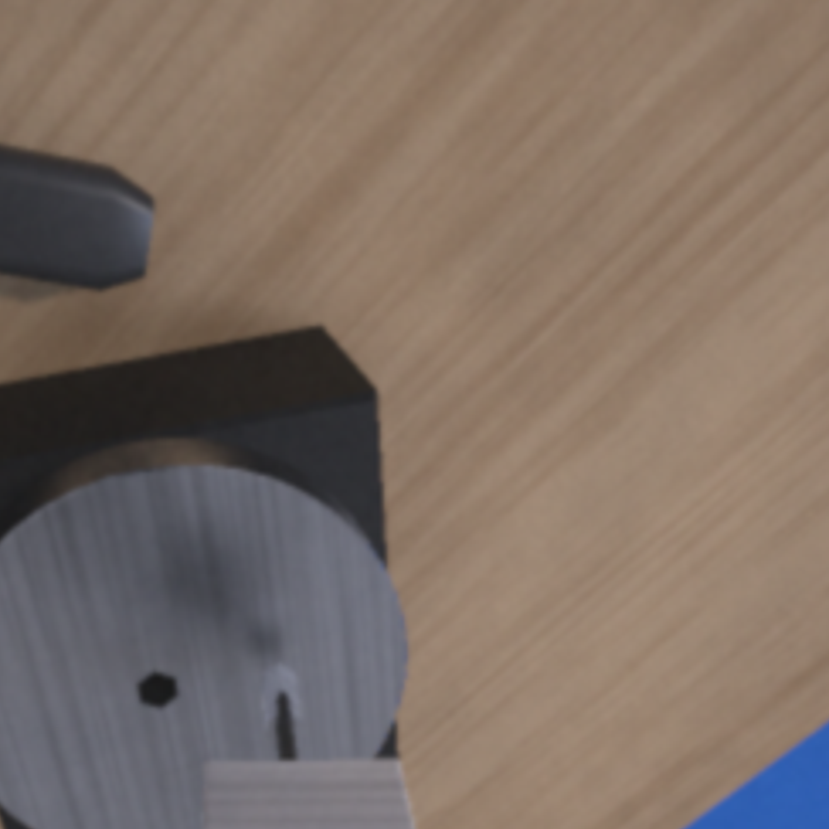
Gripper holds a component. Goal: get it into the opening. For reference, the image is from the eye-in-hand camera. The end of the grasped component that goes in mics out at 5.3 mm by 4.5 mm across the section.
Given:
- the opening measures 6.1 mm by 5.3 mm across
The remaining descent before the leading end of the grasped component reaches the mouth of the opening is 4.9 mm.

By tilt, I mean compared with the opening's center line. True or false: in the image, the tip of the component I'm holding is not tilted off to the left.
True

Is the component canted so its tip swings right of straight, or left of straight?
Right

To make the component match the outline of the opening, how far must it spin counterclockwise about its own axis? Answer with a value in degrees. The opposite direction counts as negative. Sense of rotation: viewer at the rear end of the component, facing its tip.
6

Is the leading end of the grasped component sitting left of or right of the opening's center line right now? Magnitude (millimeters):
Right, 16.4 mm

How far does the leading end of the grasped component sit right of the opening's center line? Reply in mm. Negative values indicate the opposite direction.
16.4

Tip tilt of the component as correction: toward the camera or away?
As correction, the tip should be tilted 4° away from the camera.

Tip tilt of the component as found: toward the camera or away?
As found, the tip is tilted 4° toward the camera.

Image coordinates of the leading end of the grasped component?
[278, 679]

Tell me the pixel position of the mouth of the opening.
[157, 690]

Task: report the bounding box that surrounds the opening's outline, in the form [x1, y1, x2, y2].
[137, 672, 177, 707]

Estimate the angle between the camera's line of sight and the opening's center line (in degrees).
32°

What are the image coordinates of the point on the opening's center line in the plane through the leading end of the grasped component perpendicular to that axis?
[161, 709]

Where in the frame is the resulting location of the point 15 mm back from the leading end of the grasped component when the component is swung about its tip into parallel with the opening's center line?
[300, 741]

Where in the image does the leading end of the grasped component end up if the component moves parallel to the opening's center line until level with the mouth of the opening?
[272, 660]

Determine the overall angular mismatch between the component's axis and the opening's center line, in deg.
8°
